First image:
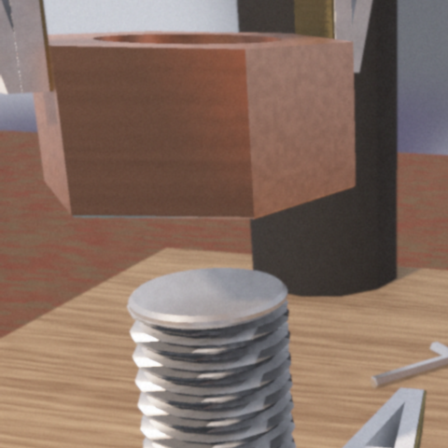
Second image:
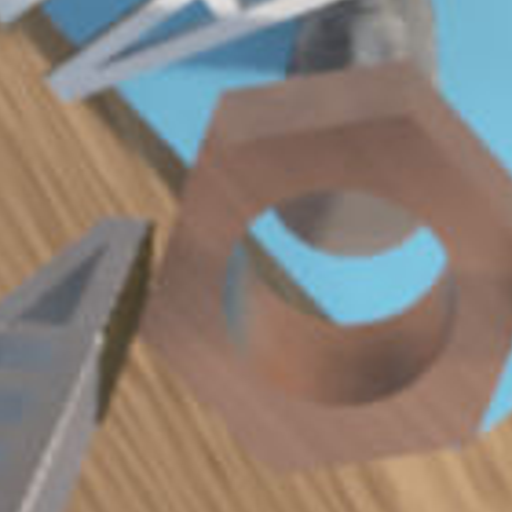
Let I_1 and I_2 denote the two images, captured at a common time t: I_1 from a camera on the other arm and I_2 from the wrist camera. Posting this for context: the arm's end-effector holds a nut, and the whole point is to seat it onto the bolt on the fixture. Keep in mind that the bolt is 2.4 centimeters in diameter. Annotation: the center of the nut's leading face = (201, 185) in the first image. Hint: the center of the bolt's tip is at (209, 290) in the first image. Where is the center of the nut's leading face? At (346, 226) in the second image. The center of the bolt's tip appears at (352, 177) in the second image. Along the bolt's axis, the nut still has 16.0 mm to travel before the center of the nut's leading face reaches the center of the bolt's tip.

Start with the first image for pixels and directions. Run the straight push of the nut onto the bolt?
Yes. It's lined up and straight, so slide it straight on.
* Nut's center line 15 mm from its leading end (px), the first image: (193, 78)
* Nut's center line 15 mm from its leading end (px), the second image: (341, 279)
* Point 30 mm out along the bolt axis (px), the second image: (342, 273)
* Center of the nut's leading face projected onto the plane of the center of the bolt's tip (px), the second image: (351, 178)
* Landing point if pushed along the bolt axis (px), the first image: (208, 289)
